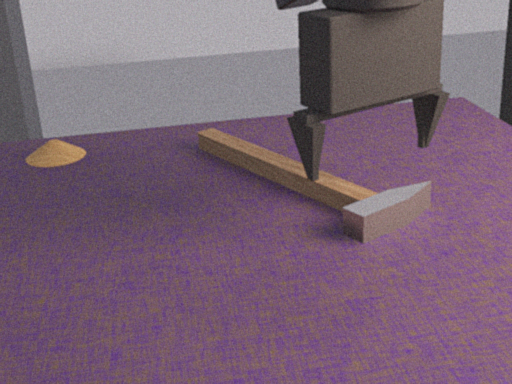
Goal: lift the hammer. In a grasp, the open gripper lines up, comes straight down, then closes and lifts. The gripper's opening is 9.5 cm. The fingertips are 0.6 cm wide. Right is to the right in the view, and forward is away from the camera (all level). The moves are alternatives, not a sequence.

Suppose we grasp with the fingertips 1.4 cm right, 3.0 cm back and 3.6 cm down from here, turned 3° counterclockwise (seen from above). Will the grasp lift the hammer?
No.

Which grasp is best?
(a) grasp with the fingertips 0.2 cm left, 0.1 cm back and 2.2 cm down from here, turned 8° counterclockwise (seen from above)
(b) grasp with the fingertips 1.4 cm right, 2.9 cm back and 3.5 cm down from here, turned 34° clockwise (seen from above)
(b)

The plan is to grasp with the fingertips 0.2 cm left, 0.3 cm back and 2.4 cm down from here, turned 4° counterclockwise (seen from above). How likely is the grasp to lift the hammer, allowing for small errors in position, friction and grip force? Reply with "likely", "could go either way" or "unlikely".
could go either way

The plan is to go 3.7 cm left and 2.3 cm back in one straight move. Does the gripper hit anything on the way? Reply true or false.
false

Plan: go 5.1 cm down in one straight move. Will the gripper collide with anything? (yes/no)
yes

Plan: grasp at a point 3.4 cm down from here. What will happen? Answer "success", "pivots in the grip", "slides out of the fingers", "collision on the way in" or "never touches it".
success

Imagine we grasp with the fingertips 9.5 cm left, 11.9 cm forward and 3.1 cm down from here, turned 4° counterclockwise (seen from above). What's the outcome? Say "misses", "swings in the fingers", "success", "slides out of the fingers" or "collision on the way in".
swings in the fingers

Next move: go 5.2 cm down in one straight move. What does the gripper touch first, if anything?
The table

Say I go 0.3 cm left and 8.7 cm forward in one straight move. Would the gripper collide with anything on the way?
No

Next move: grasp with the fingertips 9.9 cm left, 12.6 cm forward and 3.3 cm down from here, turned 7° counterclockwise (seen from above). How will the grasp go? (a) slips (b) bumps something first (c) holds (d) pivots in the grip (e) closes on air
d

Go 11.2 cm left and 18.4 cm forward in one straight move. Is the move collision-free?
Yes

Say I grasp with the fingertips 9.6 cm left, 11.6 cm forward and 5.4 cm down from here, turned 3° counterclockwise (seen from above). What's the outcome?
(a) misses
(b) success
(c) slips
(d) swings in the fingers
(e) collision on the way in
e
